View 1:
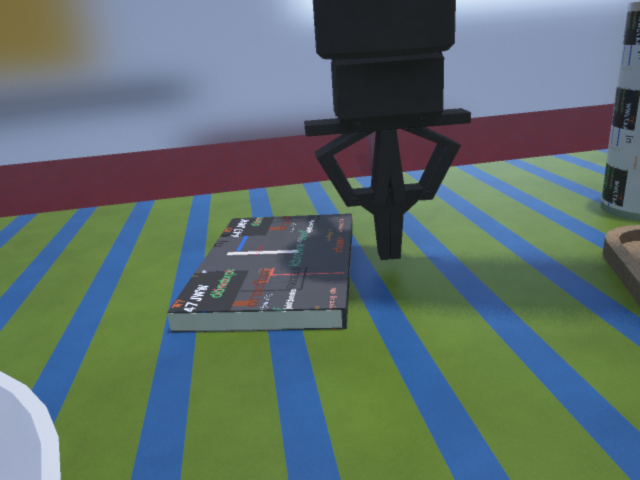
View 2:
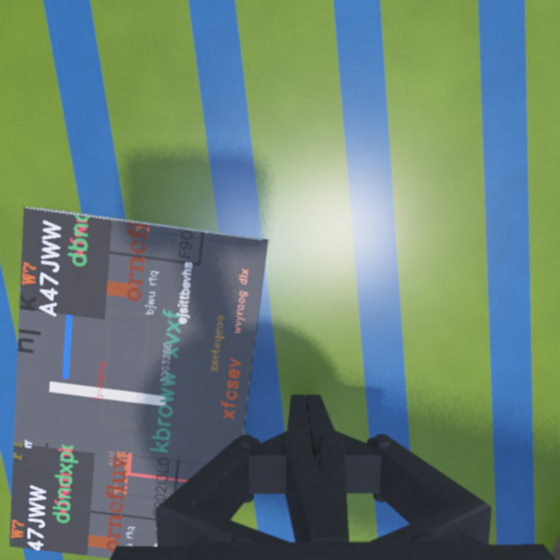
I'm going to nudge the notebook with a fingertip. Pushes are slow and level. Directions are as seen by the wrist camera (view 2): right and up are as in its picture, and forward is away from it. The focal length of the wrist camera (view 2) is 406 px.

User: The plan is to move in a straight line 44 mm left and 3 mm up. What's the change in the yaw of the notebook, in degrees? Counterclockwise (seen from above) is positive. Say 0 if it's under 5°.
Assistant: 0

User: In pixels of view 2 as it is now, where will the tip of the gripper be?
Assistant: [192, 402]

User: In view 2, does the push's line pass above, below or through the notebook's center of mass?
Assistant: Through it
